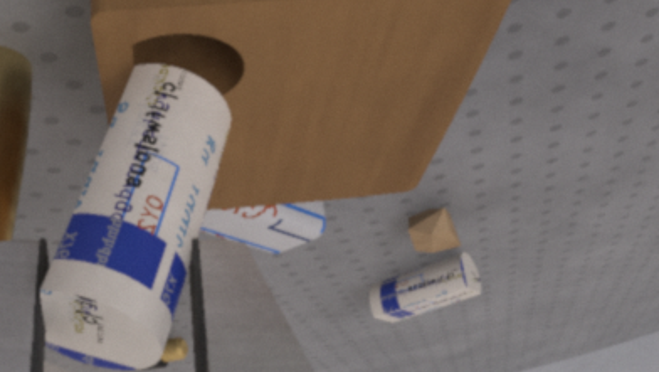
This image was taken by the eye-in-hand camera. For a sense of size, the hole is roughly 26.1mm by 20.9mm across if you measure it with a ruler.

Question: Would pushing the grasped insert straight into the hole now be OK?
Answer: No. Tilt the grasped insert's rear end 17.3° to the right and 12.9° further from the camera, pivoting on its leading end. Twist it 3.9° anticlockwise, as seen from its rear end. Shift the grasped insert 2.0 mm to the right and 3.2 mm nearer to the camera. Then push it straight in.
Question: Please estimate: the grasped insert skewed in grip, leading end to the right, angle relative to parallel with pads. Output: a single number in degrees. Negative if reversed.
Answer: 17.2
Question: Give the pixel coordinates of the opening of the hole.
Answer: (176, 73)
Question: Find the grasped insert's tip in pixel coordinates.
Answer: (168, 110)
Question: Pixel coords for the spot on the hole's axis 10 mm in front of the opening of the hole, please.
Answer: (179, 119)
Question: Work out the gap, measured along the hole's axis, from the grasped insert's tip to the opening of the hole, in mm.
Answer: 6.2 mm
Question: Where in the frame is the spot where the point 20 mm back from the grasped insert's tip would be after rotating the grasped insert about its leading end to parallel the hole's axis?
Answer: (173, 208)
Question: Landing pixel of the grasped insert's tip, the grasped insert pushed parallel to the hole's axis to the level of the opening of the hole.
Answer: (166, 83)
